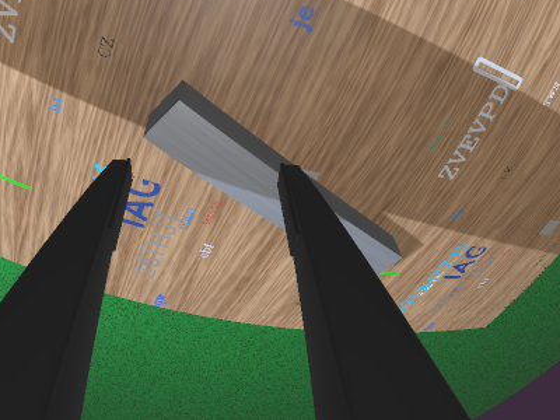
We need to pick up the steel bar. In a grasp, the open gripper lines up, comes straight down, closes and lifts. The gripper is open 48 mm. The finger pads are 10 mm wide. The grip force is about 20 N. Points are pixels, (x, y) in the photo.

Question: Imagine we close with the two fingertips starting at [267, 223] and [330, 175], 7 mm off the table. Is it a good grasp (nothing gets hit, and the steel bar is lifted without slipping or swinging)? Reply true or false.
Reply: true
